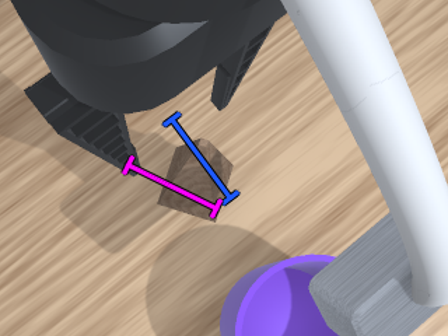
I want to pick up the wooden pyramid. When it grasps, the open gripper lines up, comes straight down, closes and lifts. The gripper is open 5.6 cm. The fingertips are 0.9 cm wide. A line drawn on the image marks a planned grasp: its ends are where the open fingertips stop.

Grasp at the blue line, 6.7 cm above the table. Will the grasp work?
Yes.
